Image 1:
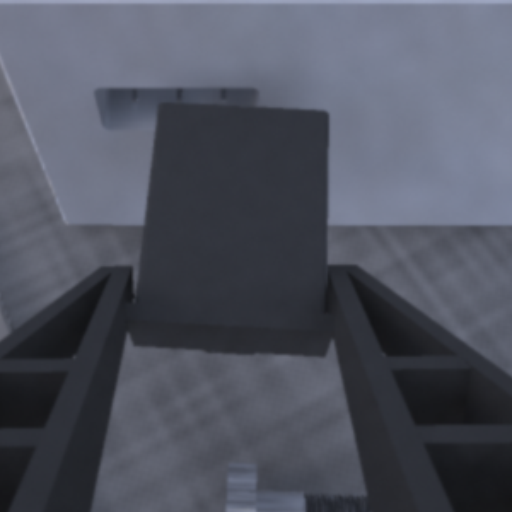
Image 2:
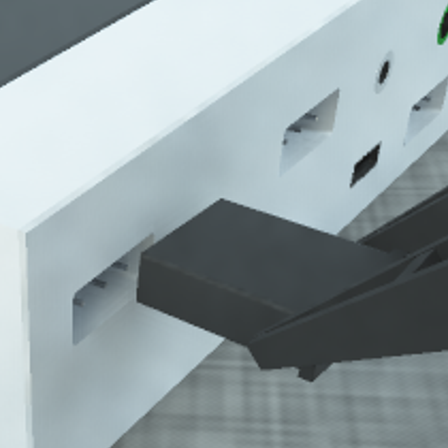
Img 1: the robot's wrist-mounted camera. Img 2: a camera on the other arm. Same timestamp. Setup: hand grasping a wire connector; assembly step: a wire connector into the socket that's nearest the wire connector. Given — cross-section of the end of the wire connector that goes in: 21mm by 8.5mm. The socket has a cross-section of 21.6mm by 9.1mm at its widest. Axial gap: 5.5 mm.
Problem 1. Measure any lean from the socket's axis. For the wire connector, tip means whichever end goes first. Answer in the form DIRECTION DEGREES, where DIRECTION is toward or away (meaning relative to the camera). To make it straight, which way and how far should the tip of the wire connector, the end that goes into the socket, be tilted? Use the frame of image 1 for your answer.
away 2
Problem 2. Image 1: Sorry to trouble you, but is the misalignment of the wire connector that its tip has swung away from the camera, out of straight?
No
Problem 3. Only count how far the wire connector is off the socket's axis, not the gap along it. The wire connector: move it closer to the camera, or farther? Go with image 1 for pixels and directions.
Farther
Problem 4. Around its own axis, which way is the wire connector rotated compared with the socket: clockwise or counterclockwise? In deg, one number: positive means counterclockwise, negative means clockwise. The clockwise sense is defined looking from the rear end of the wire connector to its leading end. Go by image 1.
-1
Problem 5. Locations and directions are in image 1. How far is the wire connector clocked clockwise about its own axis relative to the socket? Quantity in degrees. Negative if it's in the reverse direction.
1
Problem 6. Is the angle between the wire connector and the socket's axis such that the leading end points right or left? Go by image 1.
Right
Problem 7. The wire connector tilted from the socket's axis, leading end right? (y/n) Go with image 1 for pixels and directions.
Yes
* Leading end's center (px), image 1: [243, 124]
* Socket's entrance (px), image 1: [178, 110]
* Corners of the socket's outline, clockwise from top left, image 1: [92, 87], [259, 87], [258, 130], [103, 130]
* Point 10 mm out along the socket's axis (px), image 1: [175, 172]
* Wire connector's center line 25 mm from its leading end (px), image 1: [231, 308]
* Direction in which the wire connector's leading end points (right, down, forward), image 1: [0.06, -0.92, 0.40]
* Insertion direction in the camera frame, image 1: [0.00, -0.90, 0.44]
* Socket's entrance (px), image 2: [114, 288]
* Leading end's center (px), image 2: [178, 248]
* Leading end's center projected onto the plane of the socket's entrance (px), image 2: [146, 239]
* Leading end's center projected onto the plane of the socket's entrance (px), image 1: [243, 90]
